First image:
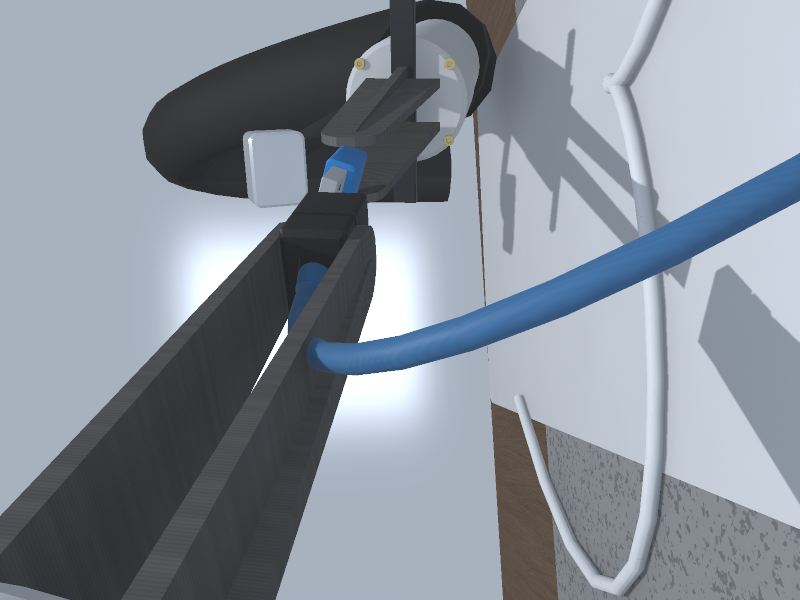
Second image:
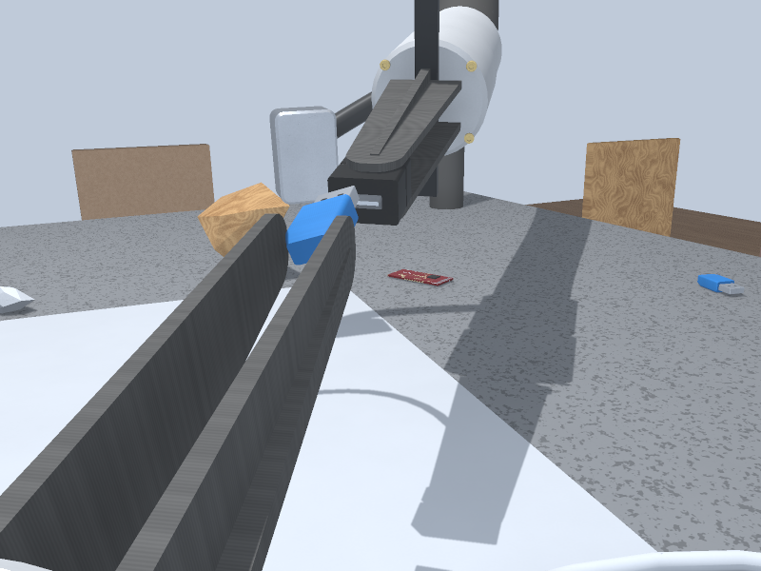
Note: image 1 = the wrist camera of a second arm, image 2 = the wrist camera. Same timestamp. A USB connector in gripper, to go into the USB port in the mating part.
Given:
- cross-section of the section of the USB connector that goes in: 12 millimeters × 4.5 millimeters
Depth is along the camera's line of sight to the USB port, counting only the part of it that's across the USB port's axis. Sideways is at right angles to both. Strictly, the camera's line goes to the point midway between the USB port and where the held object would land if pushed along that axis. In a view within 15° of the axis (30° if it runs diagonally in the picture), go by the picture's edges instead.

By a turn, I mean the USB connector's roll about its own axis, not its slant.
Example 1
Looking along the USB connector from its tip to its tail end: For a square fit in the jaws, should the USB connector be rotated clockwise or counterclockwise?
counterclockwise

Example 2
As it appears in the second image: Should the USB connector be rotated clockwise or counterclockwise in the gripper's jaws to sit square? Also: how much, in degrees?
17 degrees clockwise

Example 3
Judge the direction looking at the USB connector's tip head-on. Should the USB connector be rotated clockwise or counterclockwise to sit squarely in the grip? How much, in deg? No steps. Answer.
17 degrees counterclockwise

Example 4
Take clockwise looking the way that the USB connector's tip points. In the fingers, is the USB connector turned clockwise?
no
